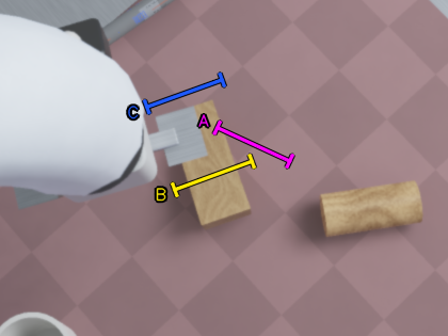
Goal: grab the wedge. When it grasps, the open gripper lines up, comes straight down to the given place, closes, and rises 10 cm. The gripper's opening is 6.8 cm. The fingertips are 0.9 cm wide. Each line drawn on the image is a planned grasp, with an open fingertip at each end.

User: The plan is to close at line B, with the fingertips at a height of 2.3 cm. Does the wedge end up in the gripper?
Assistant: Yes.
